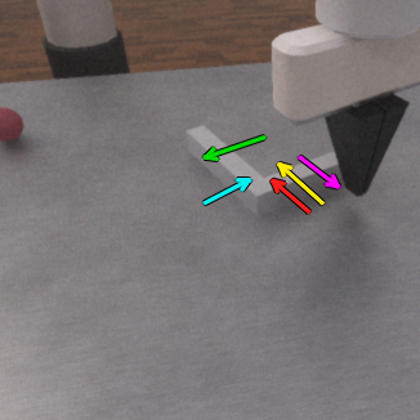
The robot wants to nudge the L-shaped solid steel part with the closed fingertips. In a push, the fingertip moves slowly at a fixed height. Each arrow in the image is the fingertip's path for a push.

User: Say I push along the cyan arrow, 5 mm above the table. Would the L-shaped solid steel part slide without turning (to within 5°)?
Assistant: Yes.
